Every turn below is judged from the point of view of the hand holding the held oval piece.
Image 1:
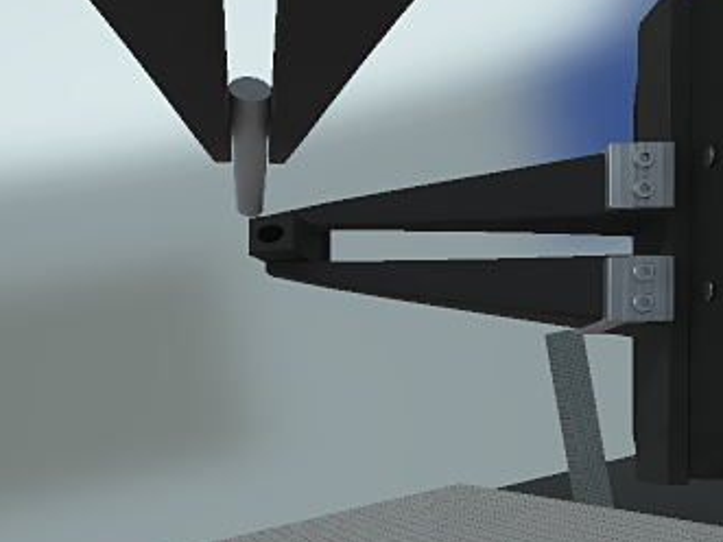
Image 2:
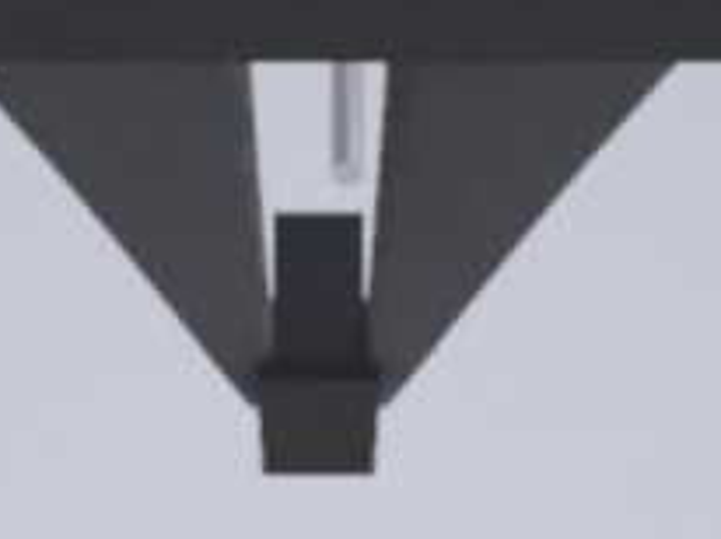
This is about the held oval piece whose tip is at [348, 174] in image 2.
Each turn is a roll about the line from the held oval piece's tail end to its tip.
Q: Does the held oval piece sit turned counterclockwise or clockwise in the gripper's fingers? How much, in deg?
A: 6 degrees clockwise
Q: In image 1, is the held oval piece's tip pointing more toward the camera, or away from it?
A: Away
